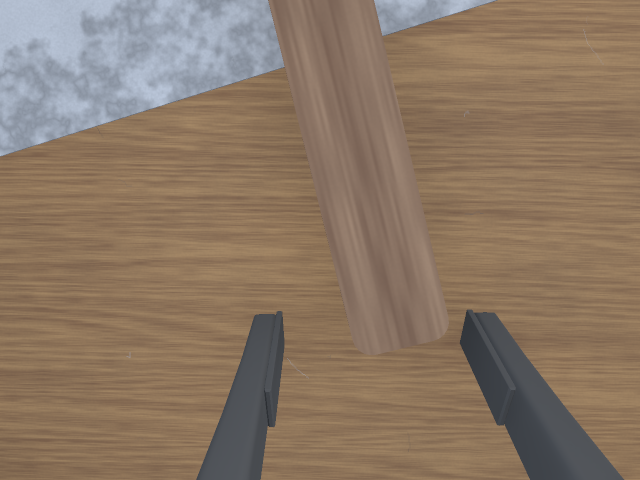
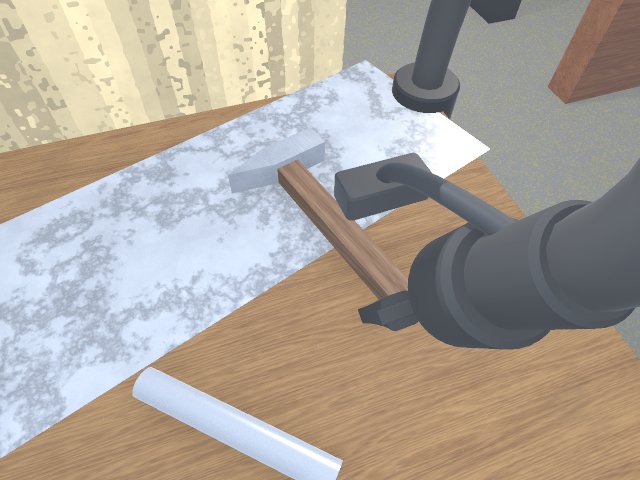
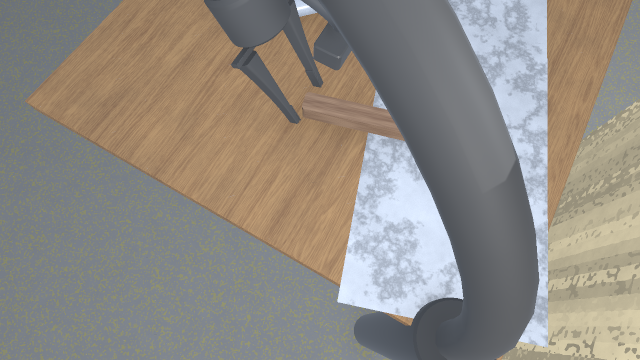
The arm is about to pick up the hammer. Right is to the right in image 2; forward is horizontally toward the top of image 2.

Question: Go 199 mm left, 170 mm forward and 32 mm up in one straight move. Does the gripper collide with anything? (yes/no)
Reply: yes
